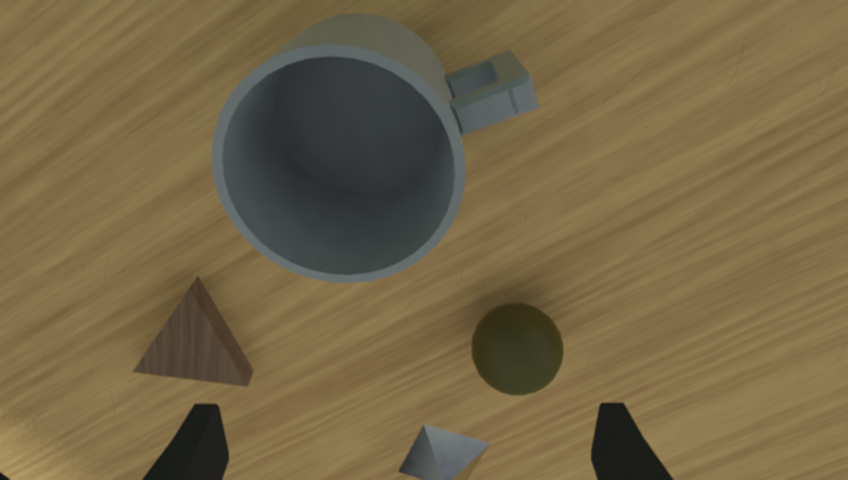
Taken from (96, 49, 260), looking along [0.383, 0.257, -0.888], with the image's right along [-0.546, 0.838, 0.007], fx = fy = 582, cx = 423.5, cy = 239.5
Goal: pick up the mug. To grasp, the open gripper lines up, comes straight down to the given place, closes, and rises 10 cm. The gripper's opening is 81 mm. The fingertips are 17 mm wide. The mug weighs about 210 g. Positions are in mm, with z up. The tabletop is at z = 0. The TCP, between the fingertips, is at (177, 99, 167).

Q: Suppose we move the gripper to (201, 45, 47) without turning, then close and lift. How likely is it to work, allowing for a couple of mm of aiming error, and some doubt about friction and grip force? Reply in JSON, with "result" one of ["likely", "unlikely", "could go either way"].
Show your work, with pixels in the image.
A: Open fingertips: (160, 183) and (367, 183)
Their height above the table: 47 mm
Way in: clear.
The fingers overlap it by 33 mm from their tips.
Width at the pads: 11 mm
Once gripped, the pads press on it head-on.
Weight: about 210 g
Center of mass: (367, 128), 45 mm horizontally from the middle of where it's gripped
The pads can hold that.
Answer: {"result": "likely"}

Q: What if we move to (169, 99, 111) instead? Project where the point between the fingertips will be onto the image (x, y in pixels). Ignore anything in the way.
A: (428, 271)

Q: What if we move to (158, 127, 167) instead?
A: (564, 423)

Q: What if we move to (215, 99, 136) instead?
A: (342, 431)

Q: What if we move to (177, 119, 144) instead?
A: (474, 393)

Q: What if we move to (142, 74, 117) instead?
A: (403, 163)

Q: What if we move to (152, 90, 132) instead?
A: (437, 247)

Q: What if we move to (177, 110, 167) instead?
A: (451, 448)

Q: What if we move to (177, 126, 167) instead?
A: (509, 476)
